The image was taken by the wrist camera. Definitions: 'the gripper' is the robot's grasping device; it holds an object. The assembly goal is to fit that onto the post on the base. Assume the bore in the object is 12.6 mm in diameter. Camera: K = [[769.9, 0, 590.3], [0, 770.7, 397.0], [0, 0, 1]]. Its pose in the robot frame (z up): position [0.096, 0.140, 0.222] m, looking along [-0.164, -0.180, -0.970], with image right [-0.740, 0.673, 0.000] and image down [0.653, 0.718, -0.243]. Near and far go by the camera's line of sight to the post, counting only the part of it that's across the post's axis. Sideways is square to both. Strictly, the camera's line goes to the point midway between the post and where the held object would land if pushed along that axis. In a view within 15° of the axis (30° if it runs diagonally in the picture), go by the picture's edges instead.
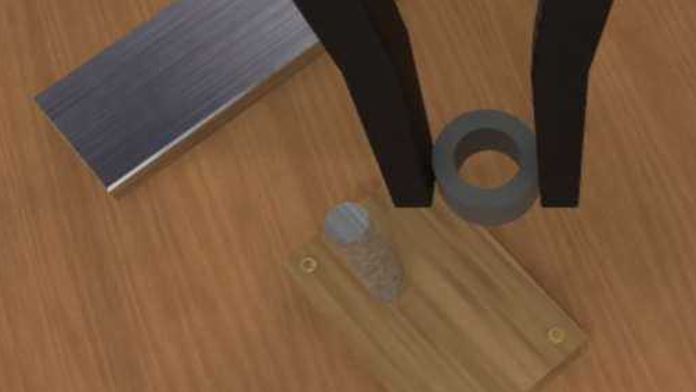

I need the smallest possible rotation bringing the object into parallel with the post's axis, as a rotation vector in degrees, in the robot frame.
[4, 2, 0]
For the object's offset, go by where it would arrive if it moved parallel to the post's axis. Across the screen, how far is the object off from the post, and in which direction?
29.6 mm to the right
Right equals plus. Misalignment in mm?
29.6 mm
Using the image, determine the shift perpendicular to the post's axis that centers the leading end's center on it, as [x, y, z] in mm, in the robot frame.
[26.2, -15.6, 0.0]
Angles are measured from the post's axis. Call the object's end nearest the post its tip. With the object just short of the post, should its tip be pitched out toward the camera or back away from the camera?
Out toward the camera
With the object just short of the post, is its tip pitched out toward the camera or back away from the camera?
Back away from the camera
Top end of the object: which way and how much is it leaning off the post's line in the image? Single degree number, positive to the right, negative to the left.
3°
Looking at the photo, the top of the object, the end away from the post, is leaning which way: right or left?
right
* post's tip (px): x=346, y=222
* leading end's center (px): x=489, y=179
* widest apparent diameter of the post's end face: 45 px
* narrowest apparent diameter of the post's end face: 40 px
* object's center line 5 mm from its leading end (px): x=488, y=166
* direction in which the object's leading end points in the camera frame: [-0.07, 0.21, 0.97]
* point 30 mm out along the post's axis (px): x=291, y=138
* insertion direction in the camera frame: [0.00, 0.24, 0.97]
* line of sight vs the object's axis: 28°
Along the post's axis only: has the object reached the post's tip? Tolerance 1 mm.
no
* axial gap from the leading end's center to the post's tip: 6.3 mm
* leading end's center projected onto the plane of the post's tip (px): x=493, y=195
